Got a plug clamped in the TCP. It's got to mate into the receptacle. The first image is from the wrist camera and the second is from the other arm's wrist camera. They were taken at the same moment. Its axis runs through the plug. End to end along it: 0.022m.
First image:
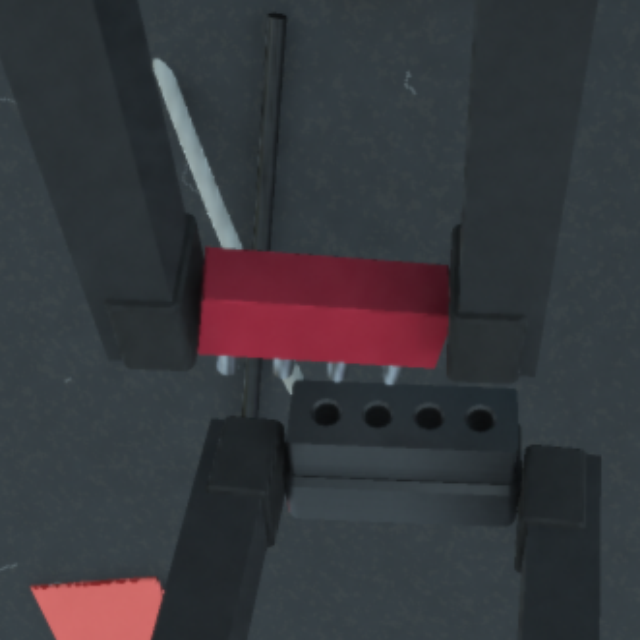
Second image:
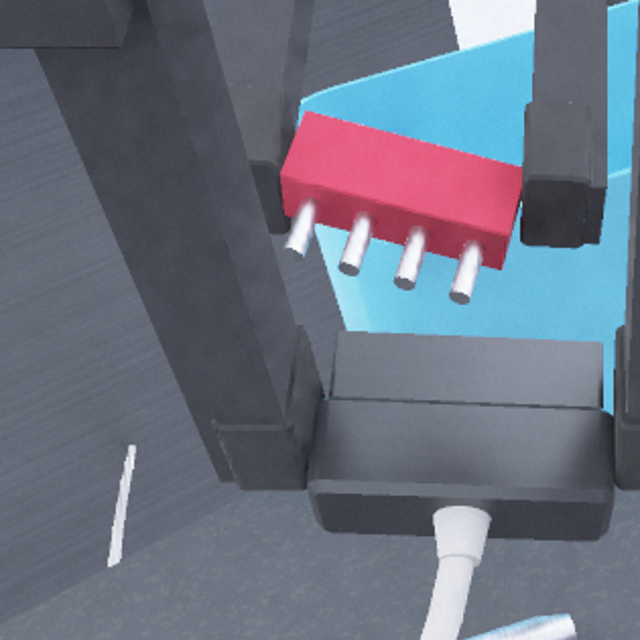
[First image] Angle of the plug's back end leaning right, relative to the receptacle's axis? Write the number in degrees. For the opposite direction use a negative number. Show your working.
Leading end at (309, 371)
20 mm back along its center line: (327, 290)
If it were straight, that would be at (300, 289)
The difference has a component of 27.2 px right
At about 7.49 px/mm, that's 27.2 / 7.49 = 3.6 mm
Its back end leans asin(3.6 / 20) = 10° that way, so its leading end points left
So: 10
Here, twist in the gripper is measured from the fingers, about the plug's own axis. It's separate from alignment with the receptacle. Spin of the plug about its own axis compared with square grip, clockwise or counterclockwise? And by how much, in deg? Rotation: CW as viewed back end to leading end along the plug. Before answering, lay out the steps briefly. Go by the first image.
Across its leading end, its midline runs from (218, 365) to (399, 376)
Square in the fingers, that would run from (218, 358) to (399, 383)
So it's rolled about 6° counterclockwise
So: counterclockwise, 6°
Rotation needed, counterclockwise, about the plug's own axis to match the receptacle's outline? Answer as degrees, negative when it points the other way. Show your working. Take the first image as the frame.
Across its leading end, its midline runs from (218, 365) to (399, 376)
Matched to the receptacle, that would run from (218, 358) to (399, 383)
So it's rolled about 5° counterclockwise
So: -5
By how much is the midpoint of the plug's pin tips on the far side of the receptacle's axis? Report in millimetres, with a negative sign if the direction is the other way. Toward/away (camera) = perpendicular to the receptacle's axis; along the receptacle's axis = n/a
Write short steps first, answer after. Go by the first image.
The first image: leading end at (309, 371), receptacle at (403, 415)
The second image: leading end at (376, 276), receptacle at (470, 359)
Let g be the gap along the axis, d the offset away from the first image's camera, and s the offset to the right in the first image
s ≈ -13.8 mm
In the first image it looks 6.5 mm out along the axis: 0.52 g + 0.85 d + 0.06 s = 6.5
In the second image it looks 10.7 mm out along the axis: 0.85 g - 0.53 d - 0.04 s = 10.7
Solving: g = 12.5 mm, d = 1.0 mm
So: 1.0
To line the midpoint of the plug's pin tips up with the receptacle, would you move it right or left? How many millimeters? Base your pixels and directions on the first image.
right, 13.8 mm
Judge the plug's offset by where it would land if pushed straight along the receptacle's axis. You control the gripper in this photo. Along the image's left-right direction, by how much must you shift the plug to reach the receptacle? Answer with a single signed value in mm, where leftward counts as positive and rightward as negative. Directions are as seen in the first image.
-13.8 mm
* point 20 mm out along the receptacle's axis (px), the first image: (403, 342)
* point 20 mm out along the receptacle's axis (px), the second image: (477, 240)
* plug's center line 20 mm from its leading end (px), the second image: (412, 169)
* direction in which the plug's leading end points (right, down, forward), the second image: [-0.19, 0.86, -0.47]
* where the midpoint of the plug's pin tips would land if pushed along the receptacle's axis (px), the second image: (369, 352)
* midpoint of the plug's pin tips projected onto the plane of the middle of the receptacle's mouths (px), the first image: (314, 415)
